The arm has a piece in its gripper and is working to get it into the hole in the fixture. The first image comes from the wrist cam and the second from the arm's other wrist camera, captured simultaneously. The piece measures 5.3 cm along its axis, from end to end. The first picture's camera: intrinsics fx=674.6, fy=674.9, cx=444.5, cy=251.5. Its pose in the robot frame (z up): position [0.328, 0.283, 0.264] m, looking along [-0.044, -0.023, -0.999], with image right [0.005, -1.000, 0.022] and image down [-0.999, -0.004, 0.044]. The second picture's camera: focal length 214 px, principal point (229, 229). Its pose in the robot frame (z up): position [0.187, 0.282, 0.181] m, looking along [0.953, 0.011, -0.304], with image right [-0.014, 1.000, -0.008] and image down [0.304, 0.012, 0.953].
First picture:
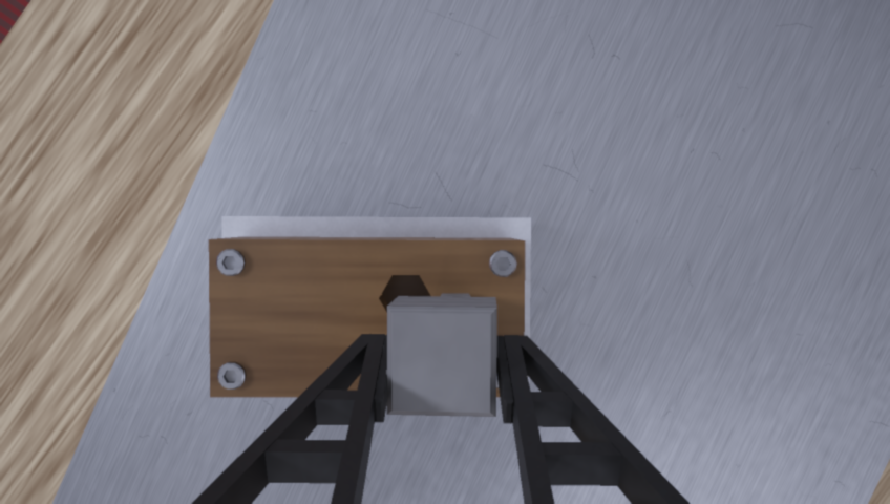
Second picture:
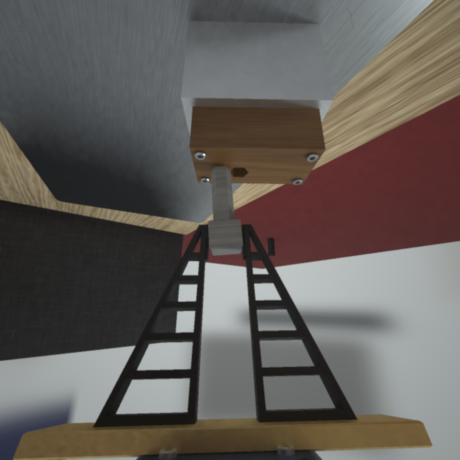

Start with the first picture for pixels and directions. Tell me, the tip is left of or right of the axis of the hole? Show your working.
Tip at (455, 316), hole at (405, 298)
Gap along the axis ≈ 2.1 mm
Pushed straight in, it lands at (455, 315)
Its miss has a component of 49.4 px right
Scale that way ≈ 4.14 px/mm
Offset = 49.4 / 4.14 = 11.9 mm
Answer: right

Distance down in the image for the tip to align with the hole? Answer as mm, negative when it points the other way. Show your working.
Tip at (455, 316), hole at (405, 298)
Gap along the axis ≈ 2.1 mm
Pushed straight in, it lands at (455, 315)
Its miss has a component of 16.9 px down in the image
Scale that way ≈ 4.12 px/mm
Offset = 16.9 / 4.12 = 4.1 mm
Answer: -4.1

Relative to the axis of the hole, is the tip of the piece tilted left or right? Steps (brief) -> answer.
Tip at (455, 316)
50 mm back along its center line: (442, 359)
If it were straight, that would be at (466, 358)
The difference has a component of 24.7 px left
At about 6.06 px/mm, that's 24.7 / 6.06 = 4.1 mm
Its tail end leans asin(4.1 / 50) = 5° that way, so its tip points right
Answer: right

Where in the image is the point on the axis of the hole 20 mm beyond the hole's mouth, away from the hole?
(402, 309)

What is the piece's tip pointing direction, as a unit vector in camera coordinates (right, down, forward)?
[0.06, -0.05, 1.00]

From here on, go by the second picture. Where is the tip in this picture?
(220, 171)

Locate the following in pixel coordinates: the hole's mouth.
(238, 172)

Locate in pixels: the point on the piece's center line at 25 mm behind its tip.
(223, 207)

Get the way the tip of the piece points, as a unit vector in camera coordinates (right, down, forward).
[-0.07, -0.95, 0.31]

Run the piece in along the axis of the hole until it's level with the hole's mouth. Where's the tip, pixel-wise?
(220, 168)
